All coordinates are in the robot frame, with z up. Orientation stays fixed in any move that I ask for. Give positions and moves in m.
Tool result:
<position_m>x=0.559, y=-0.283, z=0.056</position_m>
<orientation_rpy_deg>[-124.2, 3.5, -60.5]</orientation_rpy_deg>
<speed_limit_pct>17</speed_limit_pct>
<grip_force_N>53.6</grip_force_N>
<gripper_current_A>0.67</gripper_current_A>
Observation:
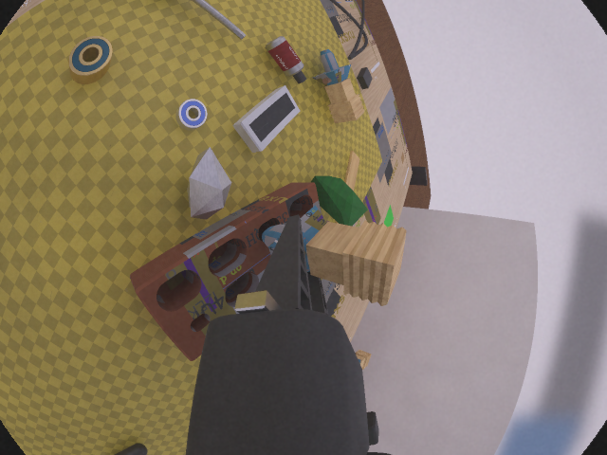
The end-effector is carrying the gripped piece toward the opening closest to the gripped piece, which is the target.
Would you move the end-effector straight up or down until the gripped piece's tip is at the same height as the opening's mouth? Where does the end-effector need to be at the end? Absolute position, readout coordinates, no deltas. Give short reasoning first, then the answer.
Now at x=0.559, y=-0.283, z=0.056
Move by x=0.000, y=0.000, z=-0.001
x: 0.559 + 0.000 = 0.559
y: -0.283 + 0.000 = -0.283
z: 0.056 - 0.001 = 0.055
=> x=0.559, y=-0.283, z=0.055
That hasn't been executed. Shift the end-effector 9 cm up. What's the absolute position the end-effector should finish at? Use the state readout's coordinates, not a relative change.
x=0.559, y=-0.283, z=0.146
